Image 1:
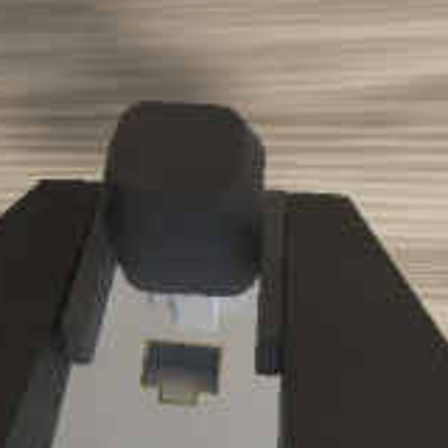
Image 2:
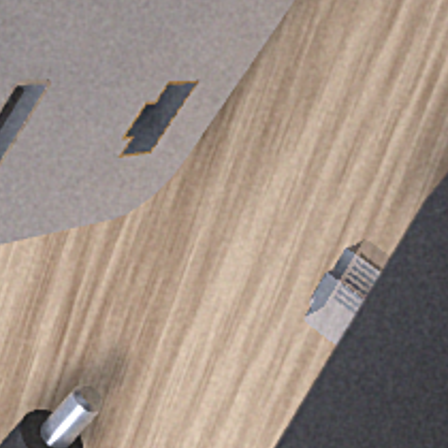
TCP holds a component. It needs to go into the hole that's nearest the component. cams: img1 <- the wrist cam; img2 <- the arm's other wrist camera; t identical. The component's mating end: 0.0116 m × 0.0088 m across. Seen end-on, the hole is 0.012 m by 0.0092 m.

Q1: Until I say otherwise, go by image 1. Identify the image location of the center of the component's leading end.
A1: x=200, y=289

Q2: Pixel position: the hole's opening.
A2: x=181, y=366

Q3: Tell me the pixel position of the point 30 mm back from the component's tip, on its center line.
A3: x=183, y=180

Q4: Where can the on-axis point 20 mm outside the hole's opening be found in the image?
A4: x=187, y=331

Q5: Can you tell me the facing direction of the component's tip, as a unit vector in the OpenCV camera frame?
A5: [-0.01, 0.48, 0.88]

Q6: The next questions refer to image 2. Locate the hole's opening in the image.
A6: x=159, y=118

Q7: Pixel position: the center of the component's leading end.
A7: x=333, y=278

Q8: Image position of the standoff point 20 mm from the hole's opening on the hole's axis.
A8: x=264, y=214

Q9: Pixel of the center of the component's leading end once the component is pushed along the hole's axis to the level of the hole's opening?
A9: x=163, y=123

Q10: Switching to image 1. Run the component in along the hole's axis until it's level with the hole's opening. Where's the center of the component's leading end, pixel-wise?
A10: x=189, y=354

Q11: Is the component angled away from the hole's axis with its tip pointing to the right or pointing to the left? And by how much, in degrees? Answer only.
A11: right, 6°

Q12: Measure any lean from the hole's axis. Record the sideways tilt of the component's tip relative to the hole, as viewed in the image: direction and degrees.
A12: Right, 6°

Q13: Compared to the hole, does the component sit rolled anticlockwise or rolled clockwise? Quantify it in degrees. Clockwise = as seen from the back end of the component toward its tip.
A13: anticlockwise, 1°

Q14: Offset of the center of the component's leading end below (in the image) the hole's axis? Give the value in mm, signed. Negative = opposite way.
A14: -2

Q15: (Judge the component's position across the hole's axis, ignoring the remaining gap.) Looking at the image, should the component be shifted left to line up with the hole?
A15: Yes

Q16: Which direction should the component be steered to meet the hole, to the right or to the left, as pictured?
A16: It should be steered to the left.

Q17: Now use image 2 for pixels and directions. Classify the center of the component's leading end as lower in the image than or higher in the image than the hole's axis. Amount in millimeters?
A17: 0 mm
